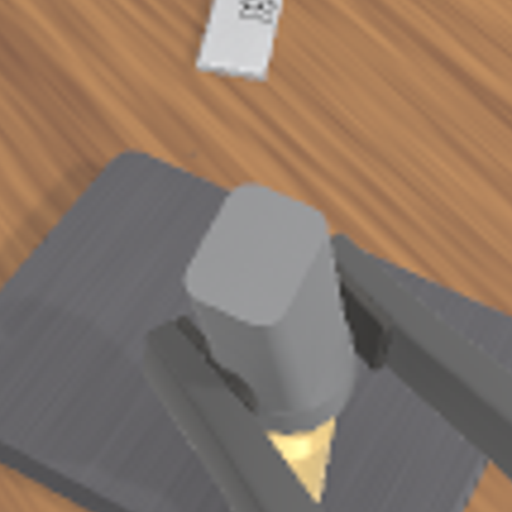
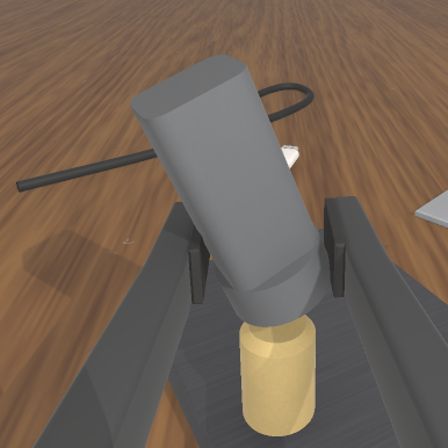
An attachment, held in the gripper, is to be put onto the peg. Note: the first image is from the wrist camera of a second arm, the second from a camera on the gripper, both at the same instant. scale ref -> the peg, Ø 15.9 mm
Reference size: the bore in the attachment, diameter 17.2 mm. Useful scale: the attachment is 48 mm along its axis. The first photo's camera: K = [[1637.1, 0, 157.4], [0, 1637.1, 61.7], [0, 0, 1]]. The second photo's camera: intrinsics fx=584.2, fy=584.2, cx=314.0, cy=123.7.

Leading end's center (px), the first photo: [289, 369]
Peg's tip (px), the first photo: [287, 410]
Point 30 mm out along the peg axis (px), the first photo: [305, 295]
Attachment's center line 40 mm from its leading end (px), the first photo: [262, 275]
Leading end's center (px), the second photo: [283, 284]
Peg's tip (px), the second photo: [277, 323]
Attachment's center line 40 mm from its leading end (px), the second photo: [206, 124]
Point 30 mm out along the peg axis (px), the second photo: [275, 192]
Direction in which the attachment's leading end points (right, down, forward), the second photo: [0.31, 0.83, 0.46]
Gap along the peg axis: 7.7 mm
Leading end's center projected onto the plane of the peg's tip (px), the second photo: [283, 315]
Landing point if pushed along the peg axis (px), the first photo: [285, 397]
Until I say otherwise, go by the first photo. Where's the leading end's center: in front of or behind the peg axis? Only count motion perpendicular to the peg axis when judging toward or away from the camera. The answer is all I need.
Behind
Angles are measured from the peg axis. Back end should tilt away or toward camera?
away
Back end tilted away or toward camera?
toward
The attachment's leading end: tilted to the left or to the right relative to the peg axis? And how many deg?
Right, 8°
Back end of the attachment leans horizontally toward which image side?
Left
